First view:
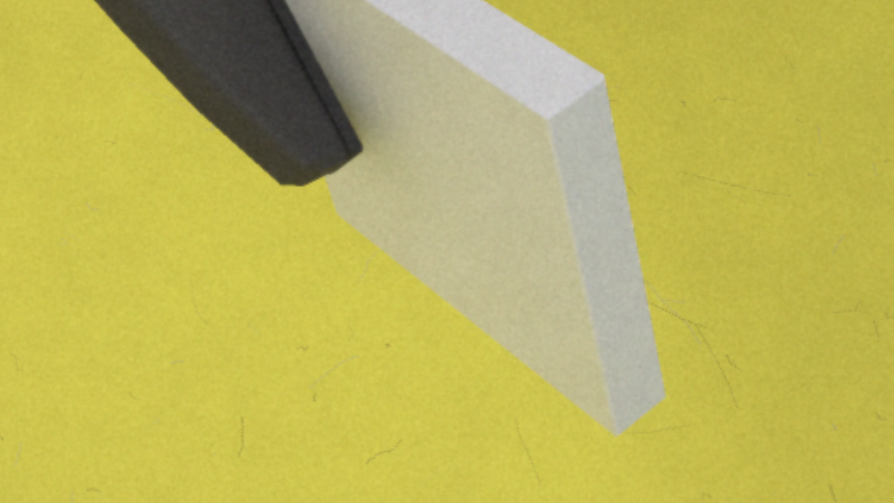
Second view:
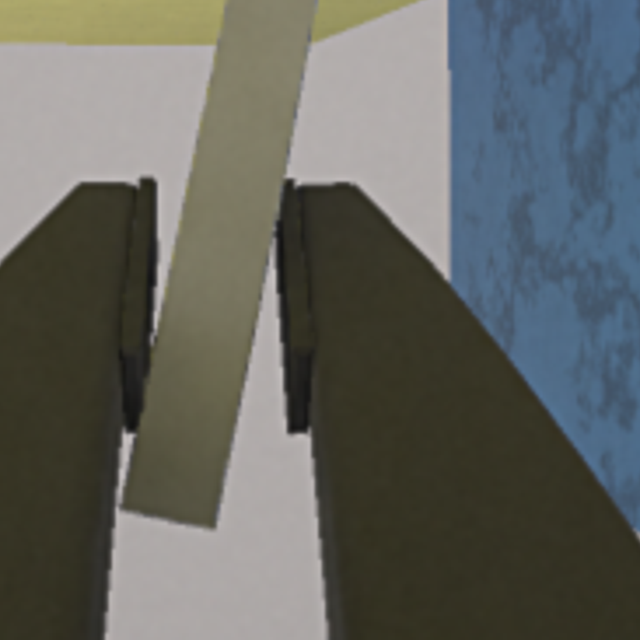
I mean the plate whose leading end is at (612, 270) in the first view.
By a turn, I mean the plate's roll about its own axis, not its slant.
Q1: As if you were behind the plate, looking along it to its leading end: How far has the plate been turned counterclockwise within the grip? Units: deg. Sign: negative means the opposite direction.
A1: -11
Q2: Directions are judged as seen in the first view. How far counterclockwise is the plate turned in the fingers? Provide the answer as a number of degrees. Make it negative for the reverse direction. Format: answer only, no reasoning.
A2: 11
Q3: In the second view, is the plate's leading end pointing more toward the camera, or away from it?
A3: Away
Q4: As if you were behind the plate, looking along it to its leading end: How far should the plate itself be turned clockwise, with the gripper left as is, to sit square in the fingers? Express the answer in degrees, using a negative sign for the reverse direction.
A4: -11
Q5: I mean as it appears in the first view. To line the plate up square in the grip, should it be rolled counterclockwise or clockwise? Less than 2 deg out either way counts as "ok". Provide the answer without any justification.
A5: Clockwise
